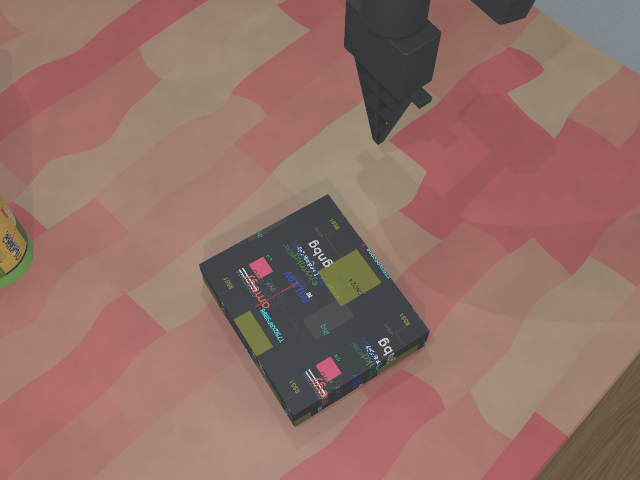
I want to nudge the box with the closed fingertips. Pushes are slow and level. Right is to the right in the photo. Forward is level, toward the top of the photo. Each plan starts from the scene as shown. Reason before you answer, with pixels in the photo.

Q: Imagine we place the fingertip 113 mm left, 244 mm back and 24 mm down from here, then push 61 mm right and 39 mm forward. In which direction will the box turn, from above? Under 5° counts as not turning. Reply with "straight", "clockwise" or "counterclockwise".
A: Center of mass: [312, 305]
Path: [230, 439] to [315, 386]
Looking along the push, its line passes 54 mm right of the center of mass.
Pushing on the right turns it counterclockwise.
Answer: counterclockwise

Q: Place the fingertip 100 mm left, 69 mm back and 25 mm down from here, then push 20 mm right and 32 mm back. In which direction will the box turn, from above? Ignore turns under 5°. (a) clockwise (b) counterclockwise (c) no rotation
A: Center of mass: [312, 305]
Path: [257, 226] to [281, 261]
Looking along the push, its line passes 1 mm left of the center of mass.
That leaves almost no lever to turn it.
Answer: c
